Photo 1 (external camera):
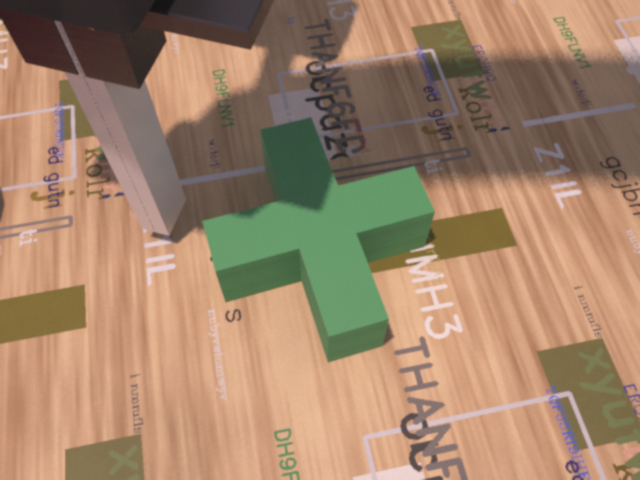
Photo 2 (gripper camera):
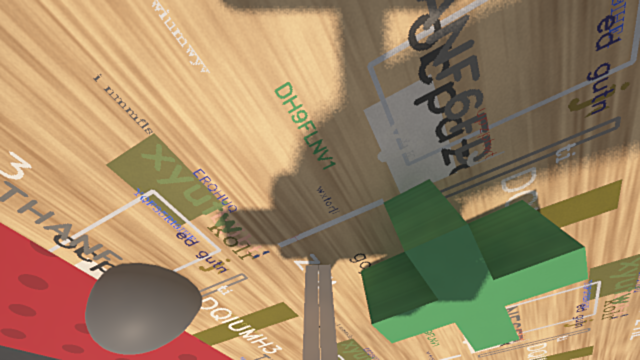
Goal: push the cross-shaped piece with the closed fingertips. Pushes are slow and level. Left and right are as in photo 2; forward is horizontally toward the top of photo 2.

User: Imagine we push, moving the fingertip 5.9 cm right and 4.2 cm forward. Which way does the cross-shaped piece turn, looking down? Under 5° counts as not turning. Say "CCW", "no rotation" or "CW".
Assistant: CW
